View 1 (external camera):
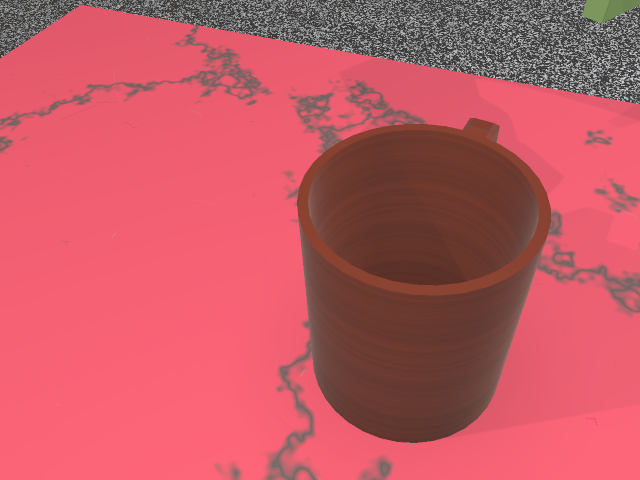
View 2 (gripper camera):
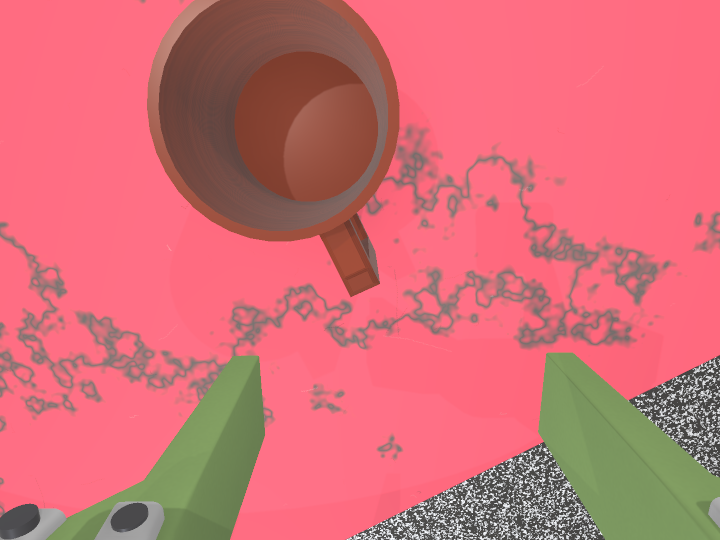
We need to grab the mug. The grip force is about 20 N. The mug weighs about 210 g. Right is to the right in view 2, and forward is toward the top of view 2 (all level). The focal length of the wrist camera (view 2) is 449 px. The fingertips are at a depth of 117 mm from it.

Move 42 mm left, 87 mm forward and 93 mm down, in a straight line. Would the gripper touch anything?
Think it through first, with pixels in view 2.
Path of the gripper's tip: (401, 395) to (284, 86)
Height above the table: 128 mm to 35 mm
After 58 mm, a finger hits the mug at (216, 212).
Answer: Yes

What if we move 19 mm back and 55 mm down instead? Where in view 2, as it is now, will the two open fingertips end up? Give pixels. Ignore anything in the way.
(294, 364) and (481, 362)

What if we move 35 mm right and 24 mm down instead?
(389, 356) and (623, 353)

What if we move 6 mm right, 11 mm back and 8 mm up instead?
(281, 452) and (574, 449)
